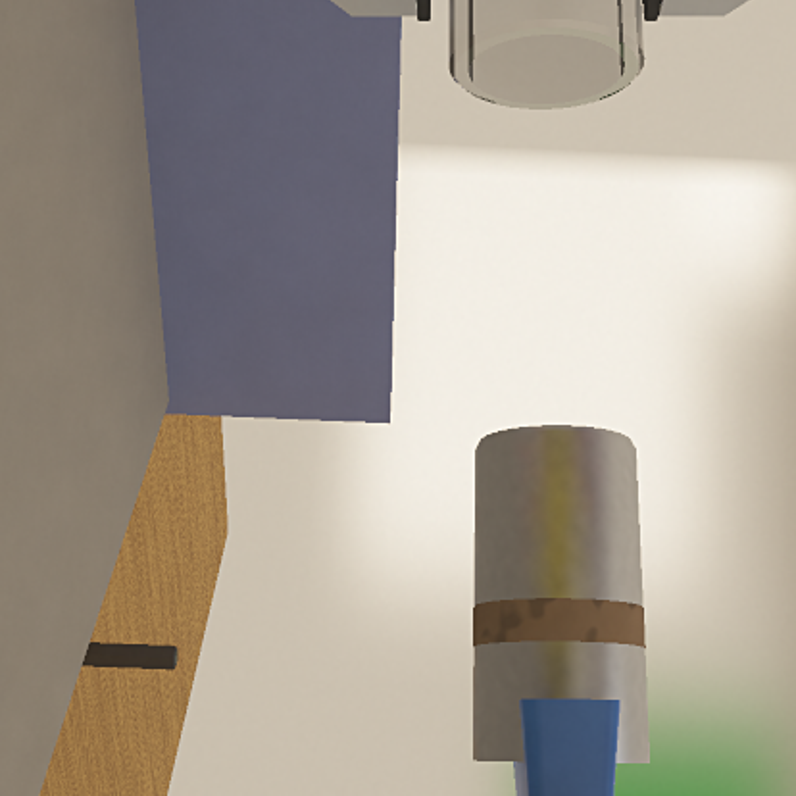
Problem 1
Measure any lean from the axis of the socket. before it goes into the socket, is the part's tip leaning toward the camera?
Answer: no
